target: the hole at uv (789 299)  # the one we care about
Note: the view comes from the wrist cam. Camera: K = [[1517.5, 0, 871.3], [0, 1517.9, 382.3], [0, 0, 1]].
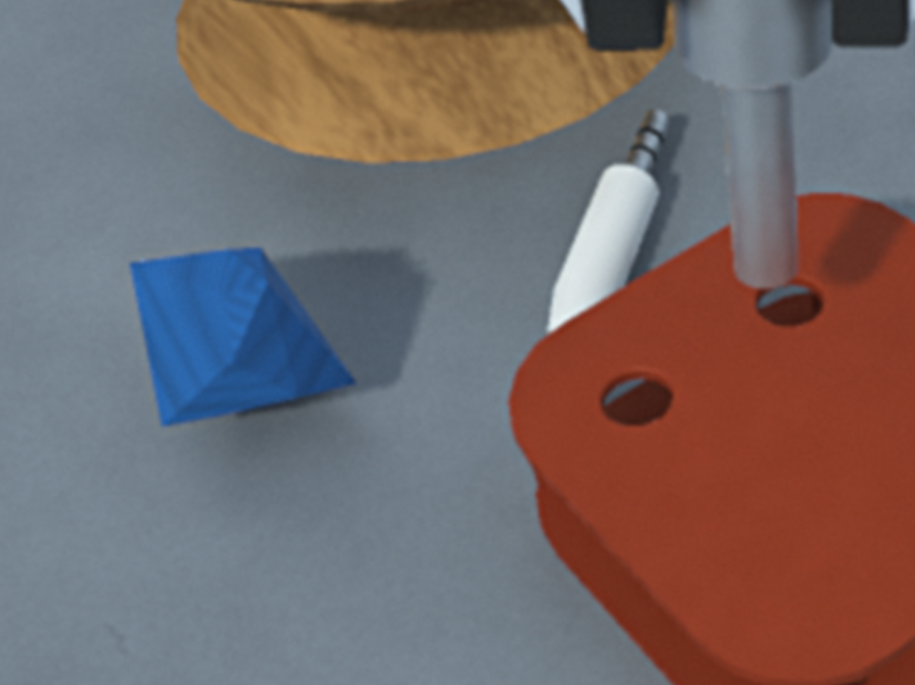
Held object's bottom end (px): (766, 272)
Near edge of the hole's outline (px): (791, 324)
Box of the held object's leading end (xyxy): [741, 256, 792, 289]
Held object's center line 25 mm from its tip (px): (754, 45)
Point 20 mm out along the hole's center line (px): (780, 160)
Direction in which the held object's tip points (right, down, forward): [-0.01, 0.72, 0.69]
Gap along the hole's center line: 14.5 mm
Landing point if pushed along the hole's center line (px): (774, 369)

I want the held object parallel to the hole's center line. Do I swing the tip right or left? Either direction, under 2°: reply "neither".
neither

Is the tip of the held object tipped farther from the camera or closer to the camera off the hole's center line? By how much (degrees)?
Closer, 6°

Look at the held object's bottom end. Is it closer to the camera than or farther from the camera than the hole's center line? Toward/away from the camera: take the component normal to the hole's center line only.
Closer

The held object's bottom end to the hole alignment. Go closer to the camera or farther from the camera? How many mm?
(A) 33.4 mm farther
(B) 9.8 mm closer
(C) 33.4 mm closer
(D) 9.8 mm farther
D
